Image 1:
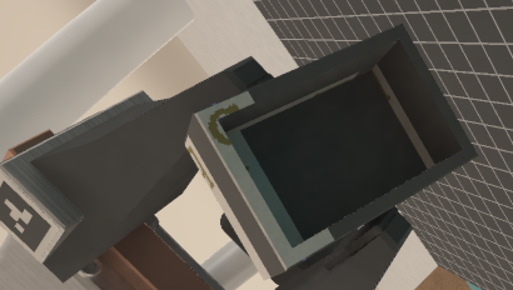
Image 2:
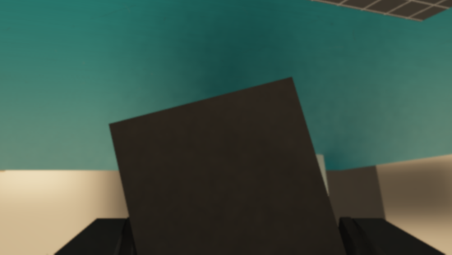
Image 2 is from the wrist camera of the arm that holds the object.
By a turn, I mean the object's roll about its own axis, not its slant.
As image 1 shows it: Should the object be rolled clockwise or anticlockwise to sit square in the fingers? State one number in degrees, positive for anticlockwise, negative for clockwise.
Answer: 14.4

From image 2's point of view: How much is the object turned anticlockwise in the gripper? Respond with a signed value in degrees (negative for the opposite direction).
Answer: 14.4
